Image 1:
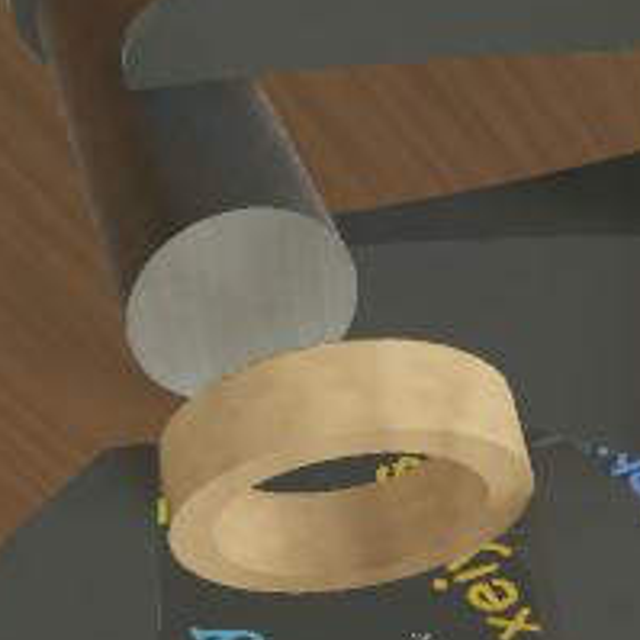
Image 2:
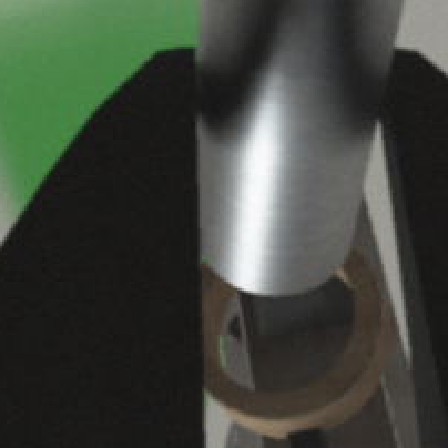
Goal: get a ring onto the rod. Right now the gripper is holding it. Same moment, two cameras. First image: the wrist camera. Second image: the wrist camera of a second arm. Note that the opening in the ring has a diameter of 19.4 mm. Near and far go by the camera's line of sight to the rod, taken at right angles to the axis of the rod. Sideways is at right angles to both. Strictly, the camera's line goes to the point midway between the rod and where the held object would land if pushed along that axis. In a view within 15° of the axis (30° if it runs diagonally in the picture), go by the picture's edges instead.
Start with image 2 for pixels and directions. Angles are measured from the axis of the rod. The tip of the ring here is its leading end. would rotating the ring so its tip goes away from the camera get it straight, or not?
yes
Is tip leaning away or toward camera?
toward
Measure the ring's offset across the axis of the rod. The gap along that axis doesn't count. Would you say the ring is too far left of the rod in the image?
No
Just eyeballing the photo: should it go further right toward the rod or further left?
It should go further left.
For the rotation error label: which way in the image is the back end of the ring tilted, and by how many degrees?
Right, 18°
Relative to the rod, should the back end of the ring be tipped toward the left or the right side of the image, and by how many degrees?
Toward the left side, 18 degrees
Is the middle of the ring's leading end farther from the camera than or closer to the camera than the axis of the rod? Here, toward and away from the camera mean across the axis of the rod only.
Closer
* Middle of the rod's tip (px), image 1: (242,309)
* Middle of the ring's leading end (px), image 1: (333,432)
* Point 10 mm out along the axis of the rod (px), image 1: (274,387)
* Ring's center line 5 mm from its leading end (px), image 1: (345,494)
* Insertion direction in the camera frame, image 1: [-0.17, -0.60, 0.78]
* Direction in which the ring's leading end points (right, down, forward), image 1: [-0.09, -0.85, 0.52]
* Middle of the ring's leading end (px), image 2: (277,312)
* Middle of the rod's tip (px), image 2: (271,223)
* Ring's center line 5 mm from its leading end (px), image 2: (287,328)
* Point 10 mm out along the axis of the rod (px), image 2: (265,270)
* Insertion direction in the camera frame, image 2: [0.01, -0.75, -0.67]
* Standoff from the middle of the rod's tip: 14.5 mm
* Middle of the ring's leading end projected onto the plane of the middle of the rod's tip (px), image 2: (287,246)
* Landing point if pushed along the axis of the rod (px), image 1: (282,316)
